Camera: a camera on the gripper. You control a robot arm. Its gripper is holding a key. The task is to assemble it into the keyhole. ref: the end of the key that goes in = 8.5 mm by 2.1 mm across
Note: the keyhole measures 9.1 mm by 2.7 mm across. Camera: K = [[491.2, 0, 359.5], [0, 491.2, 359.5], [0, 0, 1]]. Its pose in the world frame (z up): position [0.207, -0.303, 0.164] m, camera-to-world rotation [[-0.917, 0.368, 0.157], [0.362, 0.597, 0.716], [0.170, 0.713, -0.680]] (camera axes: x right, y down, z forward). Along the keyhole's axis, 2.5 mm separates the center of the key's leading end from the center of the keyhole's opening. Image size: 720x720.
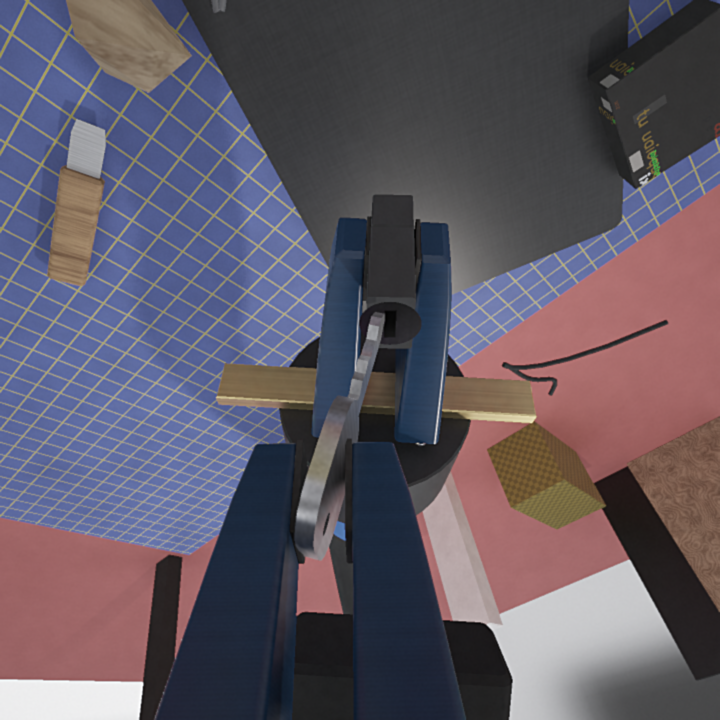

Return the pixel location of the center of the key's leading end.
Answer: [379, 316]
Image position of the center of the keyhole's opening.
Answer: [390, 324]
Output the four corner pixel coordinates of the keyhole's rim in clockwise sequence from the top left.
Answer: [384, 310], [396, 310], [395, 337], [383, 337]
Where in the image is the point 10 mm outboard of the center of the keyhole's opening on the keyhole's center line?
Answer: [389, 357]
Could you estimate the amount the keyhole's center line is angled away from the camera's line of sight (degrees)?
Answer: 47°
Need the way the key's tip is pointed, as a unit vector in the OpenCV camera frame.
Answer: [0.26, -0.83, 0.50]
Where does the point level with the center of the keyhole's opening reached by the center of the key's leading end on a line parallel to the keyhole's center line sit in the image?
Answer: [380, 308]
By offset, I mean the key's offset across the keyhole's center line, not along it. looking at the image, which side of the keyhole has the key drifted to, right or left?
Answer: left
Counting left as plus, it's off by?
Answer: 2.4 mm
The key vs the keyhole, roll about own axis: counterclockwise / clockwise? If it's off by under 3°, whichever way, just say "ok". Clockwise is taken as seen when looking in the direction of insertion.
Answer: ok
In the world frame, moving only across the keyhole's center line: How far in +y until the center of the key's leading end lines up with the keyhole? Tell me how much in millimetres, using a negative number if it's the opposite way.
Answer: +5.7
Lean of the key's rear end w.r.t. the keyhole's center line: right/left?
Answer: left
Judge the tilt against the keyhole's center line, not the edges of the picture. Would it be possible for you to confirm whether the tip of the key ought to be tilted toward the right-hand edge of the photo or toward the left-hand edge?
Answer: It ought to be tilted toward the left-hand edge.
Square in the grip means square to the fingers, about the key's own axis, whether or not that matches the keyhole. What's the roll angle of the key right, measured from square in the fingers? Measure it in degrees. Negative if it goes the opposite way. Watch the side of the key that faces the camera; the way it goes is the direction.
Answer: -1
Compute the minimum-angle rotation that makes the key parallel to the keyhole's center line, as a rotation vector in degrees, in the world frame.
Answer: [3, -14, -1]
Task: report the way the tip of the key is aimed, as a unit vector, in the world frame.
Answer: [-0.46, -0.05, -0.89]
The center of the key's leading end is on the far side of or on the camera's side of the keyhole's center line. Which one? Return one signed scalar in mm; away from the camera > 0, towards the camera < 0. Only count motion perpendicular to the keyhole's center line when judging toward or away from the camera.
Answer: -5.2
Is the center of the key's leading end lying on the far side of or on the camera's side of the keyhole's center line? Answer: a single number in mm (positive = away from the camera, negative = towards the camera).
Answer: -5.2
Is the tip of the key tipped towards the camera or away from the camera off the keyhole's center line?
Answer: towards
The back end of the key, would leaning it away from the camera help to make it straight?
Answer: No
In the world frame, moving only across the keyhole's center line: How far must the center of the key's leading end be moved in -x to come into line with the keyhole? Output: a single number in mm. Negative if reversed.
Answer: +0.5
